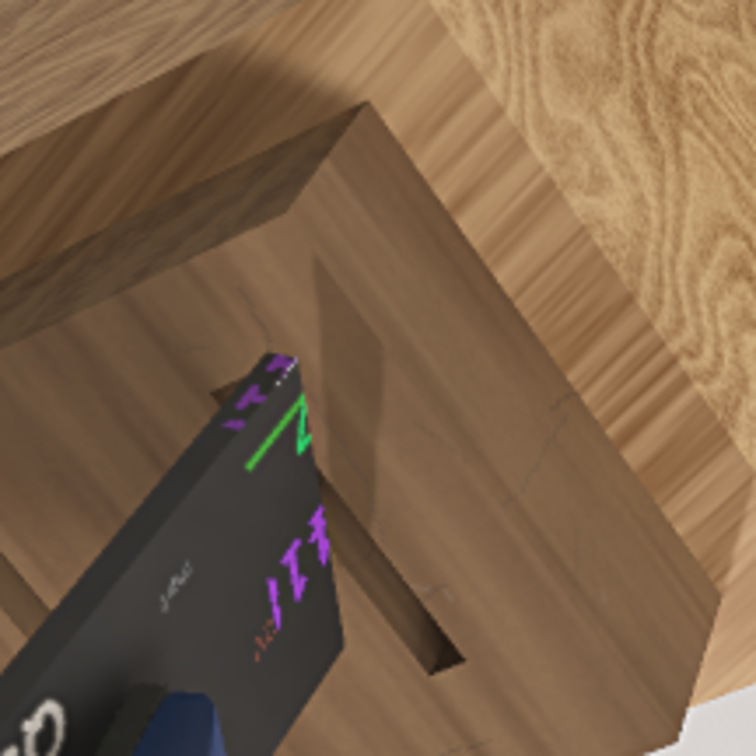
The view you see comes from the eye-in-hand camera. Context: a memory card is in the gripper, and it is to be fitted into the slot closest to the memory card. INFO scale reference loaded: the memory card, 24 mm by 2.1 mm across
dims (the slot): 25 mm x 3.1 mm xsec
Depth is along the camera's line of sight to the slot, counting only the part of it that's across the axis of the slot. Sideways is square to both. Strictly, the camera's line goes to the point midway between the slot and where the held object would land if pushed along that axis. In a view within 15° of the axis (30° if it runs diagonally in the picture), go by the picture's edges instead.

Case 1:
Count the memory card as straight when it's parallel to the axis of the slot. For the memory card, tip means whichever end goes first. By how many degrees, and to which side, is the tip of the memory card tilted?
5.3° to the right
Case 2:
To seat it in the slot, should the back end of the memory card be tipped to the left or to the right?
right
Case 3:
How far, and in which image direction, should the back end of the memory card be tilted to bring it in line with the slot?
5.3° to the right
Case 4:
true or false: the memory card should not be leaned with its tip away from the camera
false
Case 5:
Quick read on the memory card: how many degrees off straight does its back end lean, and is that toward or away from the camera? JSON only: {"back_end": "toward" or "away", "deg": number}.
{"back_end": "away", "deg": 8.5}
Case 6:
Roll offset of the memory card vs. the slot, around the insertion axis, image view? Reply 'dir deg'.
cw 30.9
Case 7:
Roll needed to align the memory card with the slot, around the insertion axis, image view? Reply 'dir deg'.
ccw 30.9
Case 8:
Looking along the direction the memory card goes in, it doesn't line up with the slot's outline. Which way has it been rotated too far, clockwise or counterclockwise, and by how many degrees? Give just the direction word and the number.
clockwise 30.9
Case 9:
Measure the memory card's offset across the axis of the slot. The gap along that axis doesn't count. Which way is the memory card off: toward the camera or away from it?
Toward the camera, 3.9 mm.
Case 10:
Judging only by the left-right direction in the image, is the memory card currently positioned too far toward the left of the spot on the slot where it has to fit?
Yes
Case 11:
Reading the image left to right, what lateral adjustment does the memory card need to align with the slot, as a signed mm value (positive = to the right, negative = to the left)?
+2.6 mm
